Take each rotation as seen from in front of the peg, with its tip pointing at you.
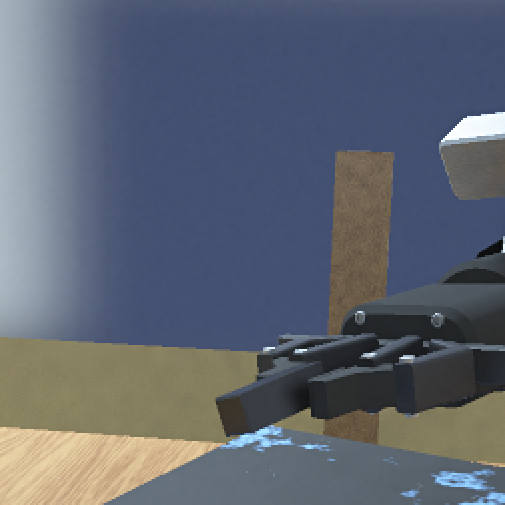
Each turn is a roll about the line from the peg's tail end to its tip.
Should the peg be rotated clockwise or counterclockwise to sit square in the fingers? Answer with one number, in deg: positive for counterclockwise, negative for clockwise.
-12
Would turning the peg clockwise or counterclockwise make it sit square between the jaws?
clockwise
